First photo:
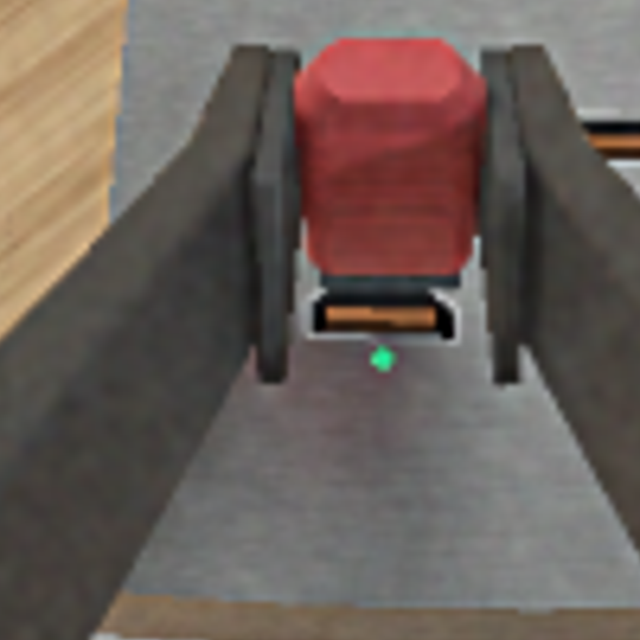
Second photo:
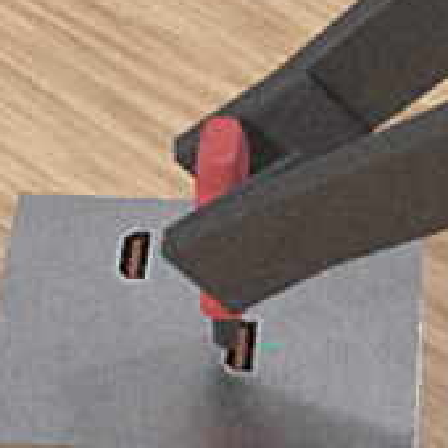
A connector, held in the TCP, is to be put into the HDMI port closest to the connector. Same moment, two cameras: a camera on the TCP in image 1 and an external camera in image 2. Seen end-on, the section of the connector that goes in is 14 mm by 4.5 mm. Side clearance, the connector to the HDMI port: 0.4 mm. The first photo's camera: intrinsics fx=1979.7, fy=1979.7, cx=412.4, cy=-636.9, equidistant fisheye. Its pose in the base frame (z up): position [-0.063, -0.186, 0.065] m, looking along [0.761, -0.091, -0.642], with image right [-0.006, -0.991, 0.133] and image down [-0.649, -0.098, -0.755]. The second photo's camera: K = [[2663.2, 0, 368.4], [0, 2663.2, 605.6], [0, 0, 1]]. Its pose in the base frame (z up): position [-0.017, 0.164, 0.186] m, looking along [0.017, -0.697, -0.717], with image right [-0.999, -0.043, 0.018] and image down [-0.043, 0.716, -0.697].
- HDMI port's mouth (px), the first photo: [382, 312]
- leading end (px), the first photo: [389, 273]
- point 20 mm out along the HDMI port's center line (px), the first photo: [407, 236]
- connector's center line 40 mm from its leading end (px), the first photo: [389, 93]
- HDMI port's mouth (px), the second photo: [240, 345]
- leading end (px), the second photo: [227, 322]
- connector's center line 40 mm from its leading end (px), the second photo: [221, 160]
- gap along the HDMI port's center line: 5.4 mm
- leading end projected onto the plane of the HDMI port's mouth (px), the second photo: [228, 344]
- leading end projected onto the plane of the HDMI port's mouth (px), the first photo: [383, 293]
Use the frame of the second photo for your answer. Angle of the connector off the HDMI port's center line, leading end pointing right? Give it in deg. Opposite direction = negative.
1
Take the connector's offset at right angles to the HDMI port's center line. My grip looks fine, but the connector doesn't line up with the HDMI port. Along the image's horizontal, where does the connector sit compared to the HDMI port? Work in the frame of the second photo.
To the left of it.
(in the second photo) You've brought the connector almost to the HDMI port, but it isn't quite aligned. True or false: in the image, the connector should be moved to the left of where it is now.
False
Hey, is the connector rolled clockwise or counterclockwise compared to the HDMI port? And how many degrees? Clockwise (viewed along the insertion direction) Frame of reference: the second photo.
0°
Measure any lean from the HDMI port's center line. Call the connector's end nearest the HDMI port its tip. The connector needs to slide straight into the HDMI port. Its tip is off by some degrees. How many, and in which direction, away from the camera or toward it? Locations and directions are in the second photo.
7 degrees, away from the camera.
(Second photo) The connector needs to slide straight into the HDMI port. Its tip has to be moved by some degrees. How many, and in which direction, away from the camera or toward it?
7 degrees, toward the camera.
